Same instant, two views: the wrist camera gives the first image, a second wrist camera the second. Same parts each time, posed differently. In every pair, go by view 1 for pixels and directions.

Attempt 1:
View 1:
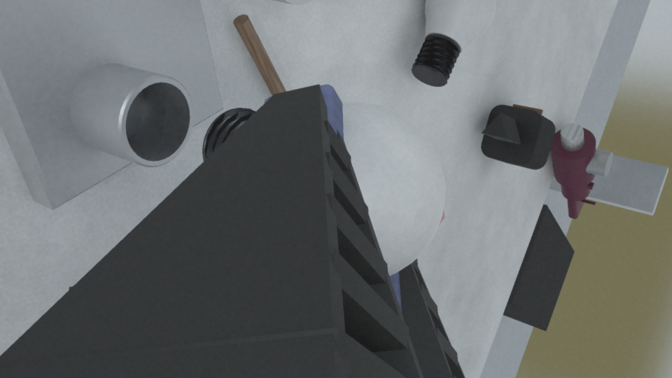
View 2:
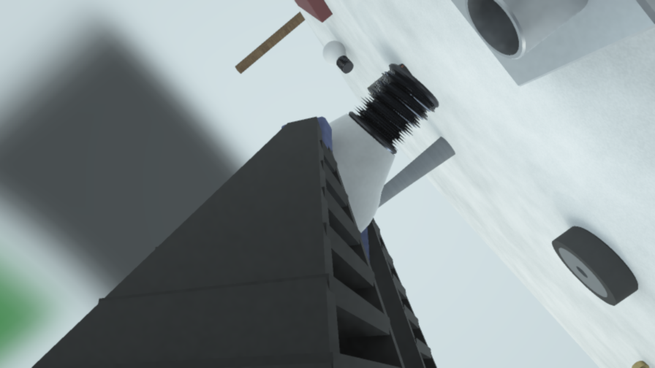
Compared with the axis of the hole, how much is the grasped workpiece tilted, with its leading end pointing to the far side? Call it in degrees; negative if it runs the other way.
+11

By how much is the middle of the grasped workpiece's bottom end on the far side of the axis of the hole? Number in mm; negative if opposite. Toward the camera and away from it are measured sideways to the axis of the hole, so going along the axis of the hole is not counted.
0

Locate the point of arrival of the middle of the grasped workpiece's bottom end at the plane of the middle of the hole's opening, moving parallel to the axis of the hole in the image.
x=161, y=123

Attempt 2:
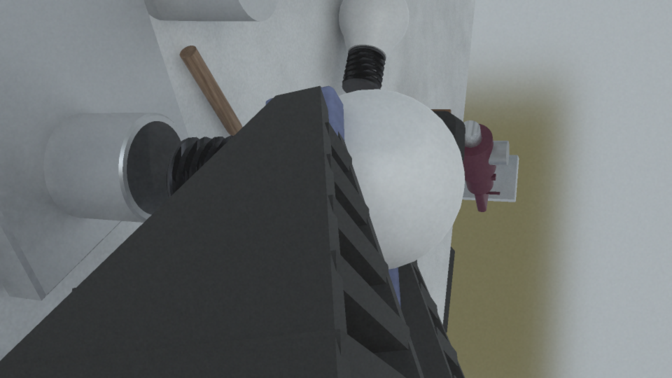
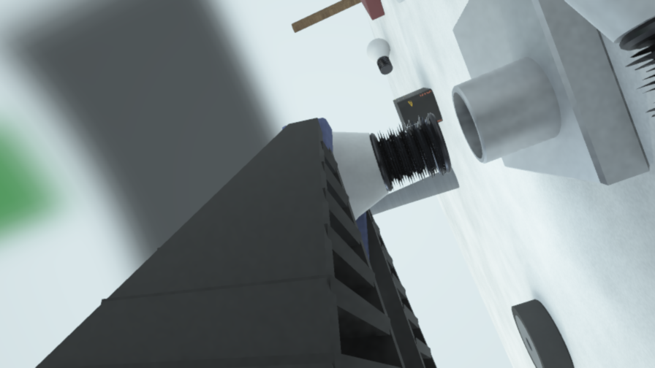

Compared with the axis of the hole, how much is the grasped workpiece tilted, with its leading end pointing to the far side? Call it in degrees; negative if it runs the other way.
-2

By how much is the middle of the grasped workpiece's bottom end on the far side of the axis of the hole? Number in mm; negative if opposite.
0

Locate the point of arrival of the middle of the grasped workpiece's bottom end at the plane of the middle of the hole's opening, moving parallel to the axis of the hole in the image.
x=156, y=179

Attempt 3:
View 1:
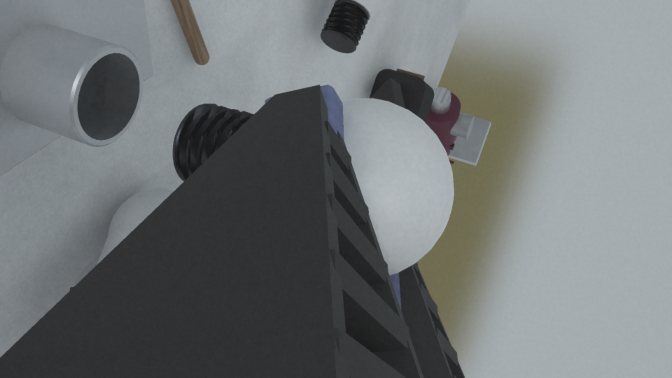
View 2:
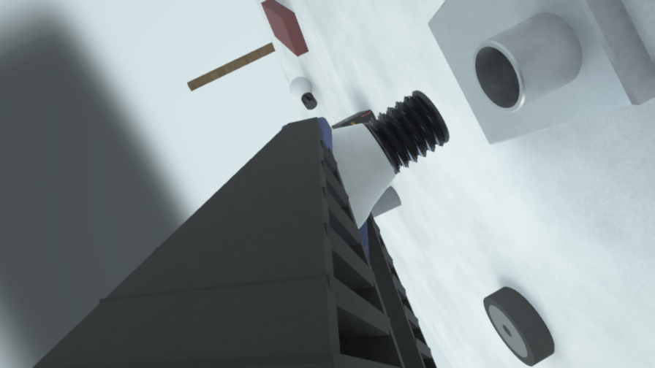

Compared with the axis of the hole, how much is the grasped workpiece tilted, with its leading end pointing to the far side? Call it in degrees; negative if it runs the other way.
+9

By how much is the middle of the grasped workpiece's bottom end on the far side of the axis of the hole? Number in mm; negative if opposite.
+1

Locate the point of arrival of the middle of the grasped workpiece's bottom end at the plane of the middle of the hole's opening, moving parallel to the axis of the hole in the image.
x=108, y=112
